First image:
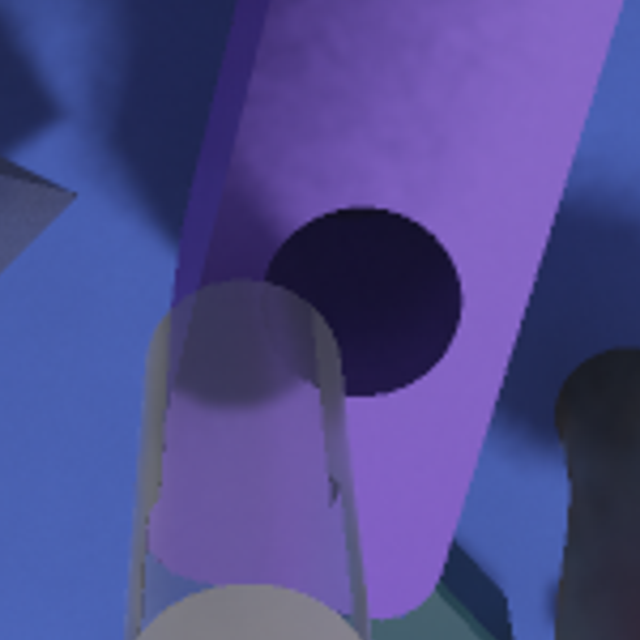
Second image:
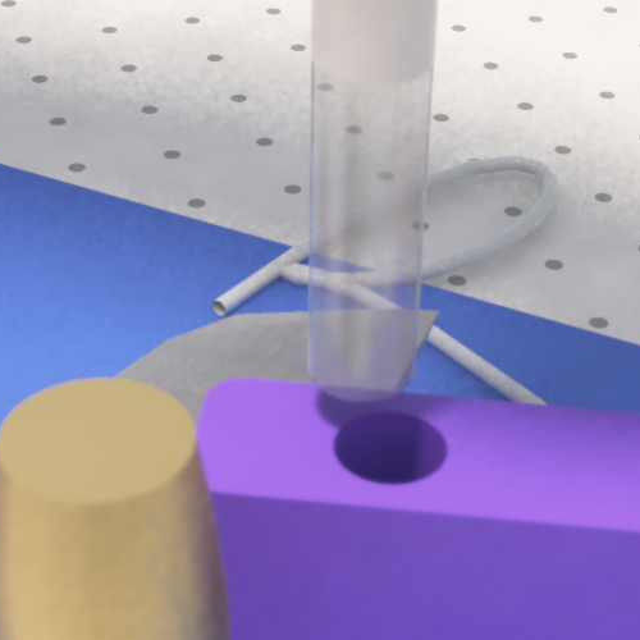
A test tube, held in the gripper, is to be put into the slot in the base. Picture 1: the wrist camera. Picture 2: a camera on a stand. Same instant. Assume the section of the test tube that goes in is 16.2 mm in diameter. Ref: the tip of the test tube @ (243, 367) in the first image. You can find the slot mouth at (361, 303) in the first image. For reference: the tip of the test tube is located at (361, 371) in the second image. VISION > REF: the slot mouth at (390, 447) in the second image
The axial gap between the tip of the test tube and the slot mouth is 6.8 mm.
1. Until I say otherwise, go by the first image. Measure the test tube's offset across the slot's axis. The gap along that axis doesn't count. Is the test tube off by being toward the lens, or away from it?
Away from the lens, 3 mm.
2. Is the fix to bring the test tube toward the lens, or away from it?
Toward the lens, 3 mm.
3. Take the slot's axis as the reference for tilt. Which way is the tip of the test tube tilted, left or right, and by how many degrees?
Left, 2 degrees
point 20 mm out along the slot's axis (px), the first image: (367, 395)
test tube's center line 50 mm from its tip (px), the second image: (372, 77)
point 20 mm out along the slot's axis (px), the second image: (396, 338)
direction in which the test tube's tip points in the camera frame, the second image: [-0.03, 0.78, 0.63]
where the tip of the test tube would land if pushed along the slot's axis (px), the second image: (359, 407)
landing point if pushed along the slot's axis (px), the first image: (244, 337)
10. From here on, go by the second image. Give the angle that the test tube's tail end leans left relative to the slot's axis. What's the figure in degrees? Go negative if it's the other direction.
0
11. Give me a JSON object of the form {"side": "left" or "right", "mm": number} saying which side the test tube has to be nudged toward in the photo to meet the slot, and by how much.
{"side": "right", "mm": 5}
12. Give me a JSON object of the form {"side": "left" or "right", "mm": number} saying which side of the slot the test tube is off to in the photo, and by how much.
{"side": "left", "mm": 5}
